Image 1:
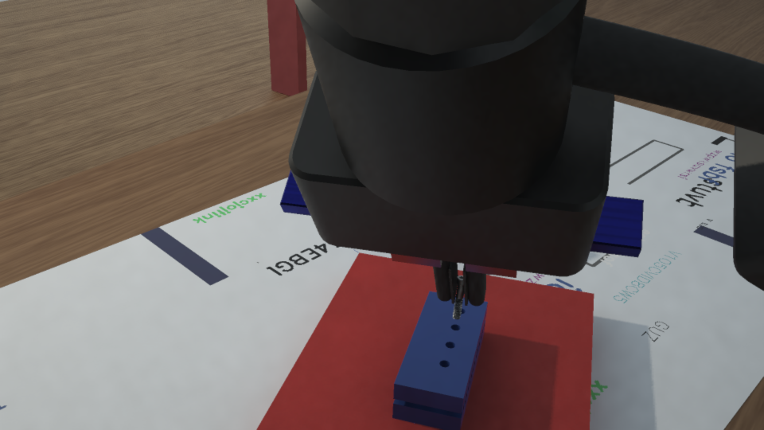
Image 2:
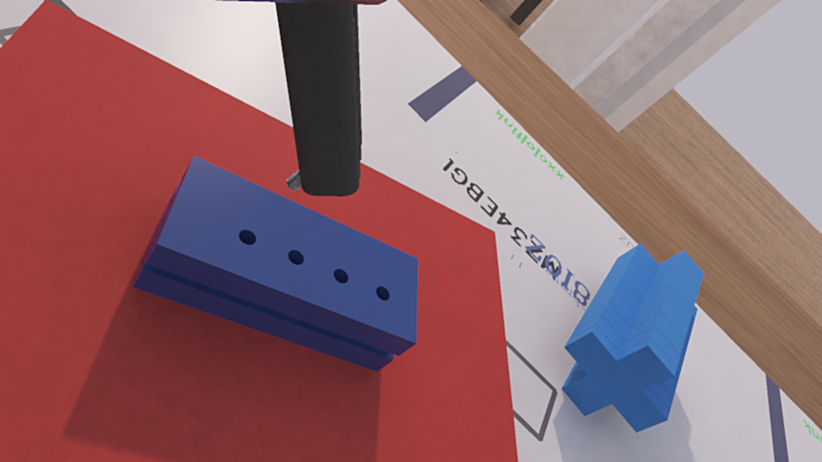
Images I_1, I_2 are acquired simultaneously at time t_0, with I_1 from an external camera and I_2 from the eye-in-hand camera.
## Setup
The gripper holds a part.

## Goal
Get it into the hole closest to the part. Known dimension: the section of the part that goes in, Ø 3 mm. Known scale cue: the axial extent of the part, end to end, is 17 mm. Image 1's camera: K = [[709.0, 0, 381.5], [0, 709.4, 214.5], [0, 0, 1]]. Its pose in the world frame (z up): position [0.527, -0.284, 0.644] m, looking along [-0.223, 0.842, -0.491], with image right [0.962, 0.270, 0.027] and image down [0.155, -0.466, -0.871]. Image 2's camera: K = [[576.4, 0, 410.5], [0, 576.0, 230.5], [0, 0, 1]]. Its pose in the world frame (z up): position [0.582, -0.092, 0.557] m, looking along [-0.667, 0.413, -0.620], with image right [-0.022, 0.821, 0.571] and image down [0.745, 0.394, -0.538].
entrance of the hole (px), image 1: [444, 363]
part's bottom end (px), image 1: [456, 317]
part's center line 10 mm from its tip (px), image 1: [460, 293]
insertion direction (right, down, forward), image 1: [-0.03, 0.87, 0.49]
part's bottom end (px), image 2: [292, 184]
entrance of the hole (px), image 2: [247, 237]
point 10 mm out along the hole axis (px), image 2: [266, 212]
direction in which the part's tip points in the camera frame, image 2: [-0.72, 0.42, 0.54]
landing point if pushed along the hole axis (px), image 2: [245, 246]
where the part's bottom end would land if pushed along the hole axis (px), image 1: [451, 365]
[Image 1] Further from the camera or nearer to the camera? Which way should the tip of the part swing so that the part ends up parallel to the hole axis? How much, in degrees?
11 degrees further
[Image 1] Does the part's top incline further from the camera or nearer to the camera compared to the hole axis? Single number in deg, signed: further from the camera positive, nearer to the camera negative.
11
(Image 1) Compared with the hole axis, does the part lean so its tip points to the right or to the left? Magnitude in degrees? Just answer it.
3 degrees left
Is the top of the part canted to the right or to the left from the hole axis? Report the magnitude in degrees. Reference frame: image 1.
3 degrees right
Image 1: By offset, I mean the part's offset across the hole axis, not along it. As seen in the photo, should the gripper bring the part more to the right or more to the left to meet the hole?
It should bring it more to the left.
